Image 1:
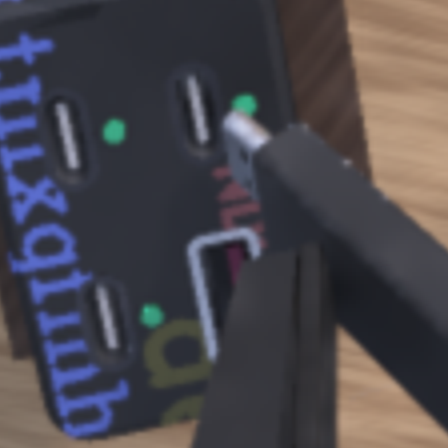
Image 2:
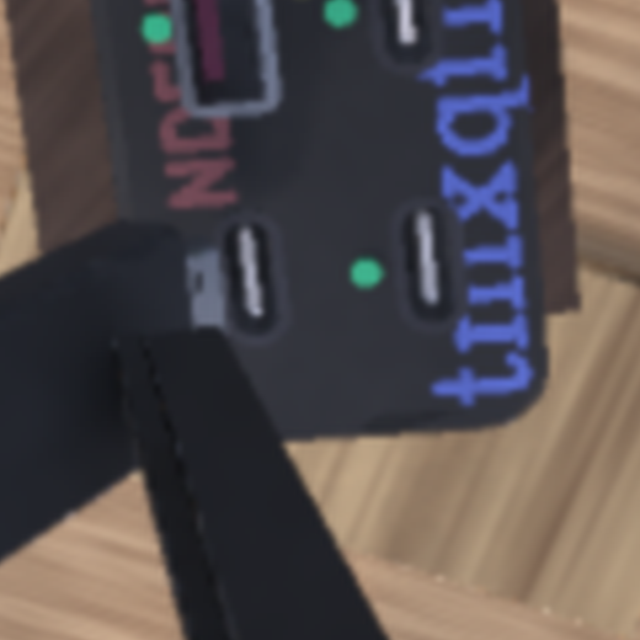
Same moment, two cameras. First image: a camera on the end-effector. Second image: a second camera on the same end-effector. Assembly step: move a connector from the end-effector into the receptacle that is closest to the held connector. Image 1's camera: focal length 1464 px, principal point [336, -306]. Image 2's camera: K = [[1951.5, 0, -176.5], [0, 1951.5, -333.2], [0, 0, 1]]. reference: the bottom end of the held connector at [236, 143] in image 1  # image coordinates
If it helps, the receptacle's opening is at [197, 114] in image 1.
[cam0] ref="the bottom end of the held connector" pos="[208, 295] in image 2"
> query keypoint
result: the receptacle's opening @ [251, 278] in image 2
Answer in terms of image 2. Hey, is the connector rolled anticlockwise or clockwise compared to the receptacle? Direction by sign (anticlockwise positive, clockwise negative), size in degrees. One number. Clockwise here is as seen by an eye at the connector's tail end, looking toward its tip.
3
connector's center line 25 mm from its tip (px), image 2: [7, 408]
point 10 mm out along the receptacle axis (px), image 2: [266, 360]
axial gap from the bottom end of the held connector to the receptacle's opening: 4.1 mm
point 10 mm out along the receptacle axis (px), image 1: [201, 170]
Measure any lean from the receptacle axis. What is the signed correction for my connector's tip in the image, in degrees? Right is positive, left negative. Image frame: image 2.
-30°
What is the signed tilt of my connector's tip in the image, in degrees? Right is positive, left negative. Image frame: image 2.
30°
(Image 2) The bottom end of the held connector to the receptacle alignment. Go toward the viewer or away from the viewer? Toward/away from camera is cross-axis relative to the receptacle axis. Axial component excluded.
away
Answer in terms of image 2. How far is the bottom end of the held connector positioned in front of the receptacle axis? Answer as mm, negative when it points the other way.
1.6
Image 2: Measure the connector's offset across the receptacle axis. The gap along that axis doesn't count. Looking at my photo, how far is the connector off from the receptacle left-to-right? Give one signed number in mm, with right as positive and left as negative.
-3.1 mm
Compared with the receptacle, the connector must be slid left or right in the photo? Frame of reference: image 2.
Right
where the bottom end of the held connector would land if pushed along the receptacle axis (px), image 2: [203, 263]
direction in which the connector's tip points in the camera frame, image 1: [-0.63, -0.33, 0.70]
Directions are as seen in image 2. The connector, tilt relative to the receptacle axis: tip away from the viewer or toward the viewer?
away
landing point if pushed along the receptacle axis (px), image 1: [234, 121]
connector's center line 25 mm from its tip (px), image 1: [420, 315]
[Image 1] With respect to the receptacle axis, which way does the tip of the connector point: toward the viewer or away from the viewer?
toward
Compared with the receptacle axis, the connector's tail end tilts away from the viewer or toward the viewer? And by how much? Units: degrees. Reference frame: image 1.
away, 14°
